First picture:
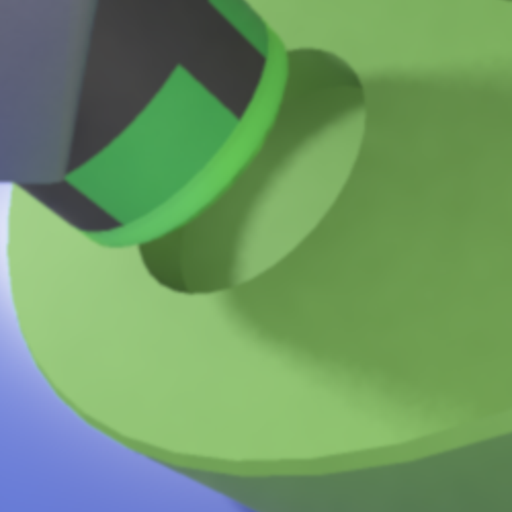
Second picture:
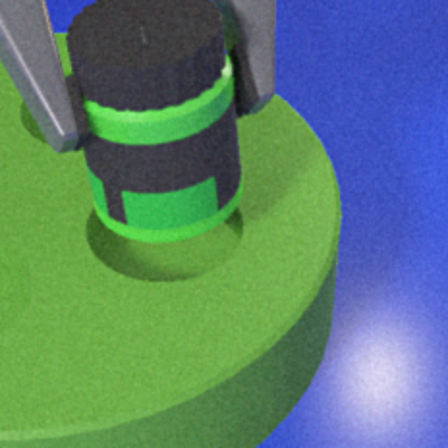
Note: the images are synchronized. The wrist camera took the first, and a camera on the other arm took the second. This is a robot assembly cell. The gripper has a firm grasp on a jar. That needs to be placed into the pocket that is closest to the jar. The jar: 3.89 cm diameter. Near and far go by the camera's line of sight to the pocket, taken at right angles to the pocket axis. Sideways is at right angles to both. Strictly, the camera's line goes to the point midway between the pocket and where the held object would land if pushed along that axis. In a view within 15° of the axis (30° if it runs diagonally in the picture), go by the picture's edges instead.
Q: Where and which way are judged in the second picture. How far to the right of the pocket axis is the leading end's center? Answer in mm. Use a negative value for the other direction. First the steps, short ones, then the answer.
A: Leading end at (168, 197), pocket at (164, 226)
Gap along the axis ≈ 11.1 mm
Pushed straight in, it lands at (170, 228)
Its miss has a component of 5.5 px to the right
Scale that way ≈ 3.75 px/mm
Offset = 5.5 / 3.75 = 1.5 mm
Final answer: 1.5

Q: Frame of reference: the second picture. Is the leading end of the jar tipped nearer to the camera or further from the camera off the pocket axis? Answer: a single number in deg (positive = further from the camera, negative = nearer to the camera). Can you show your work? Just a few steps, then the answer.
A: If it were straight, the jar would be seen about 49° from end-on
It's seen about 50° from end-on
Its back end leans 50 - 49 = 1° further from the camera, so its leading end points nearer to the camera
Final answer: -1

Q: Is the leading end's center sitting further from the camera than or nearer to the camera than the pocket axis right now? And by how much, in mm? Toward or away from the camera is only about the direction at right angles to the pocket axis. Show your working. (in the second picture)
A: The second picture: leading end at (168, 197), pocket at (164, 226)
The first picture: leading end at (182, 142), pocket at (238, 168)
Let g be the gap along the axis, d the offset away from the second picture's camera, and s the offset to the right in the second picture
s ≈ 1.5 mm
In the second picture it looks 7.5 mm out along the axis: 0.74 g + 0.67 d = 7.5
In the first picture it looks 8.7 mm out along the axis: 0.81 g - 0.39 d - 0.44 s = 8.7
Solving: g = 11.1 mm, d = -1.0 mm
Final answer: 1.0 mm nearer

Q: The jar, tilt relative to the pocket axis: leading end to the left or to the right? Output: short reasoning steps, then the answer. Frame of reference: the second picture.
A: Leading end at (168, 197)
50 mm back along its center line: (144, 35)
If it were straight, that would be at (162, 35)
The difference has a component of 17.9 px to the left
At about 4.26 px/mm, that's 17.9 / 4.26 = 4.2 mm
Its back end leans asin(4.2 / 50) = 5° that way, so its leading end points to the right
Final answer: right
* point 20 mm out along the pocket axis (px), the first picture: (146, 99)
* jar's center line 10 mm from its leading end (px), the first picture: (135, 101)
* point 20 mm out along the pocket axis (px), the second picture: (162, 168)
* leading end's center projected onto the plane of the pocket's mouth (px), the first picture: (231, 179)
